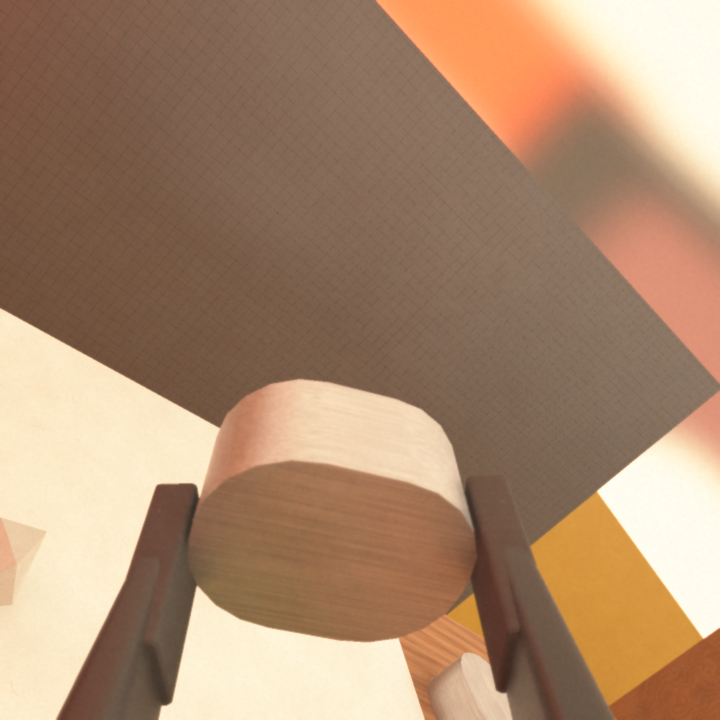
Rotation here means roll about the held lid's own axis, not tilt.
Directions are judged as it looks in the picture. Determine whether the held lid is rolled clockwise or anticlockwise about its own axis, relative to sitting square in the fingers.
Clockwise
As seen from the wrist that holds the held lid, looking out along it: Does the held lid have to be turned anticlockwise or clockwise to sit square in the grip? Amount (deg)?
Anticlockwise, 17°
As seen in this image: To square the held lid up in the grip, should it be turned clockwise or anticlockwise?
Anticlockwise
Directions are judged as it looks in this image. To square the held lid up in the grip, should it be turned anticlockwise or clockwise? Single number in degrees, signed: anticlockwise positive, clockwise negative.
17
